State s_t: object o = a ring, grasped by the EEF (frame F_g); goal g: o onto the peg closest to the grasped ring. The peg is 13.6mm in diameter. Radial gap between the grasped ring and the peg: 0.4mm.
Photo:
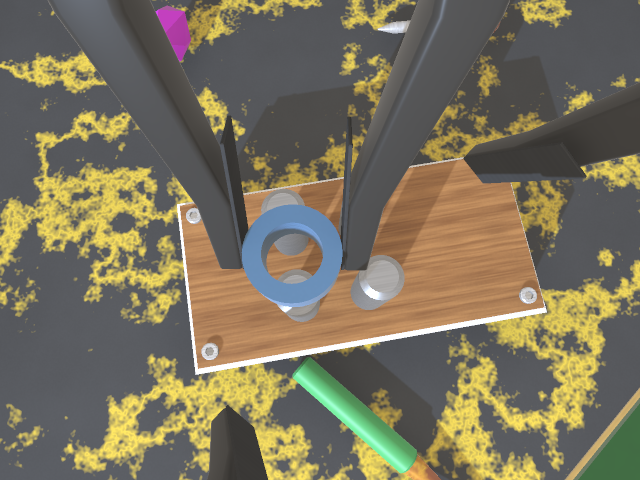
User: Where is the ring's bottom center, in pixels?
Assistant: (294, 261)
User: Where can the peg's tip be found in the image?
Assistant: (296, 291)
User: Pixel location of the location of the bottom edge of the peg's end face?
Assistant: (296, 307)
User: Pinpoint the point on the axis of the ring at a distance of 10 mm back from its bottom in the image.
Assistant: (292, 253)
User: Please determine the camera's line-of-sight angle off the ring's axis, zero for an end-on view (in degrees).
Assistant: 11°
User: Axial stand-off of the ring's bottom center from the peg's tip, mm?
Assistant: Hard to tell when looking along the axis: roughly 12 to 27 mm. A look from the side would settle it.
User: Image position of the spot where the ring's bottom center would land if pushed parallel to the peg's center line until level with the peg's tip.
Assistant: (298, 272)
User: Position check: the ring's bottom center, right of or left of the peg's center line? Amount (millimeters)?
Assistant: right, 1 mm
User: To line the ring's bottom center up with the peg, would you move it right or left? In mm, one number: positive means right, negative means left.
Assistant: -1
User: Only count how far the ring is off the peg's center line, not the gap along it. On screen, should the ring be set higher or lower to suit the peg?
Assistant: lower
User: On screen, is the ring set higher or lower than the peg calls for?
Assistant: higher
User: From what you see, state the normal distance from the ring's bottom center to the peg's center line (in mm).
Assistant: 5 mm
